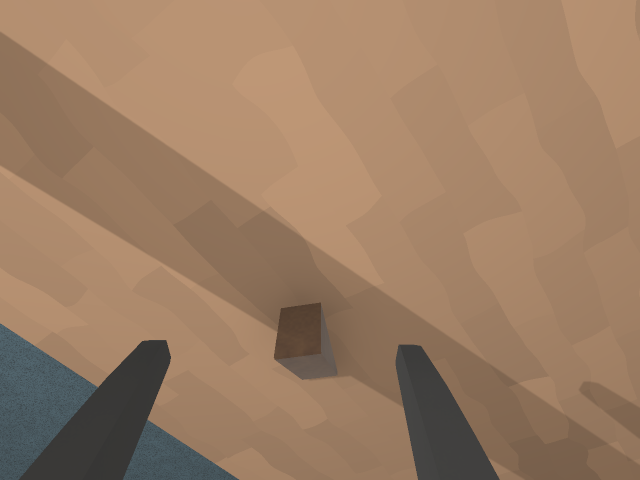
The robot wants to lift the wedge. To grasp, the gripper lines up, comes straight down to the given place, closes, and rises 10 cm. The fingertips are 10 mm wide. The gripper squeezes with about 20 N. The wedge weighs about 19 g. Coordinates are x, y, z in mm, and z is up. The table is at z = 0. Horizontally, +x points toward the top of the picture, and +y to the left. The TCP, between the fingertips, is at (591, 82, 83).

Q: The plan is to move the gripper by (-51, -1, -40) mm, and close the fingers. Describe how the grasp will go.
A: The fingers miss it, and close on air.
